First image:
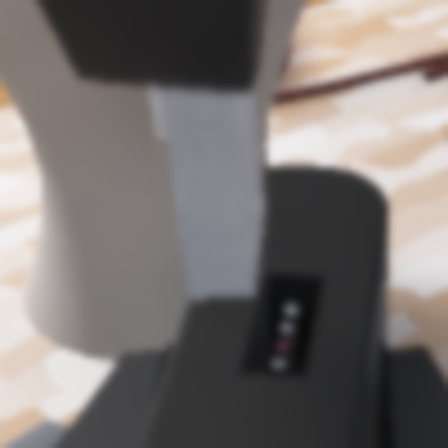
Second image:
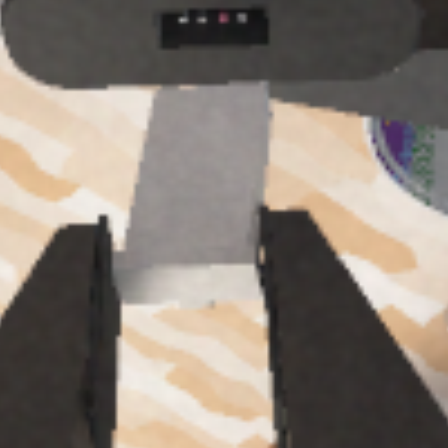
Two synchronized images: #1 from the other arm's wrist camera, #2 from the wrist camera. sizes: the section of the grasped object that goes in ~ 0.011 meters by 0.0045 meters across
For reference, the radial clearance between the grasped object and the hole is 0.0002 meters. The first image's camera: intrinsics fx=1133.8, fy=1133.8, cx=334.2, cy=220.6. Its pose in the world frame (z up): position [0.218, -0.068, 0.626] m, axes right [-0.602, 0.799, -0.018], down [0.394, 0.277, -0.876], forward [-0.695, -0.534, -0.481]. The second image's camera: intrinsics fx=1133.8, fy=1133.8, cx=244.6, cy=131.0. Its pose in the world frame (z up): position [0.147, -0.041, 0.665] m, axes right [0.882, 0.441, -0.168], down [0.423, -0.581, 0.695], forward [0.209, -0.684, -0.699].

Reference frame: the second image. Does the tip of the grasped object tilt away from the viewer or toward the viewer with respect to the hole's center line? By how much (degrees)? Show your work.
If it were straight, the grasped object would be seen about 42° from end-on
It's seen about 44° from end-on
Its back end leans 44 - 42 = 2° away from the viewer, so its tip points toward the viewer
Answer: toward, 2°
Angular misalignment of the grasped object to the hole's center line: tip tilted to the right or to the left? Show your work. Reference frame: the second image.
Tip at [214, 99]
20 mm back along its center line: [190, 259]
If it were straight, that would be at [205, 254]
The difference has a component of 15.1 px to the left
At about 11.62 px/mm, that's 15.1 / 11.62 = 1.3 mm
Its back end leans asin(1.3 / 20) = 4° that way, so its tip points to the right
Answer: right
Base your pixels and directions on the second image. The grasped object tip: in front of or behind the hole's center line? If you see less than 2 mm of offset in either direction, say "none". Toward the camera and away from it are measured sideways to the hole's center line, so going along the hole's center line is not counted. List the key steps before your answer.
The second image: tip at [214, 99], hole at [211, 28]
The first image: tip at [229, 252], hole at [284, 322]
Let g be the gap along the axis, d the offset away from the second image's camera, and s the offset to the right in the second image
s ≈ 0.6 mm
In the second image it looks 7.0 mm out along the axis: 0.62 g + 0.79 d = 7.0
In the first image it looks -3.7 mm across the axis (right is positive): -0.95 d - 0.31 s = -3.7
Solving: g = 6.6 mm, d = 3.7 mm
Answer: behind
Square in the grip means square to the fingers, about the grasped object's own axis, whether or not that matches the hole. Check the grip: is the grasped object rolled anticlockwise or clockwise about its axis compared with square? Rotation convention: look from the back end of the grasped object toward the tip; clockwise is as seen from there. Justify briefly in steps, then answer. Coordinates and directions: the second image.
Across its tip, its midline runs from [160, 103] to [269, 96]
Square in the fingers, that would run from [159, 98] to [269, 100]
So it's rolled about 7° anticlockwise
Answer: anticlockwise
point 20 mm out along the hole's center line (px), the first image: [271, 95]
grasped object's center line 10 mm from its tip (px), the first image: [215, 131]
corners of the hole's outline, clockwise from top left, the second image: [153, 11], [267, 7], [269, 45], [158, 48]
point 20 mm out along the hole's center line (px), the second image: [203, 168]
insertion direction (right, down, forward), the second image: [0.02, -0.68, 0.73]
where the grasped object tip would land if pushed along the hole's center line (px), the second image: [216, 57]
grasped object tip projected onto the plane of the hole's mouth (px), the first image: [235, 320]
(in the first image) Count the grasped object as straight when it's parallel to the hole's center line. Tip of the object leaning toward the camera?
Yes
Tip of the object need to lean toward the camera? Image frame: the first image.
No
